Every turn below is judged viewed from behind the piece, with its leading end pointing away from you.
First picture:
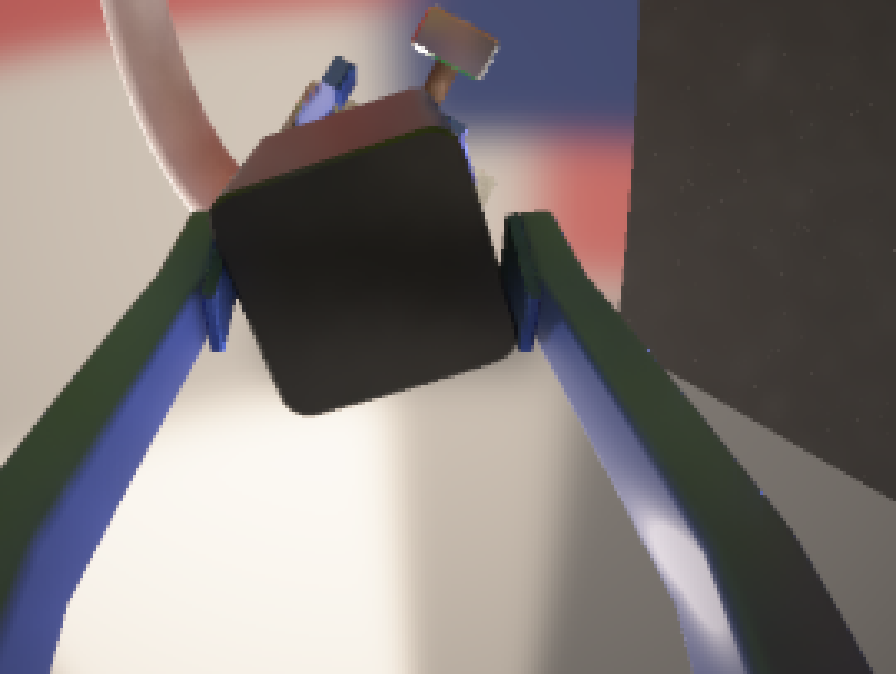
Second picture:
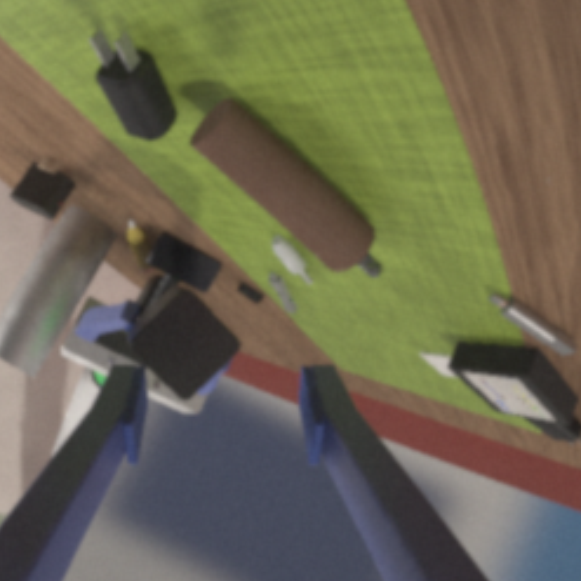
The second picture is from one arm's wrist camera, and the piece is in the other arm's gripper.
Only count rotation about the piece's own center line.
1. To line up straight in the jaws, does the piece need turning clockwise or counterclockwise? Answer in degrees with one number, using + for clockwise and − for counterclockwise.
18.6
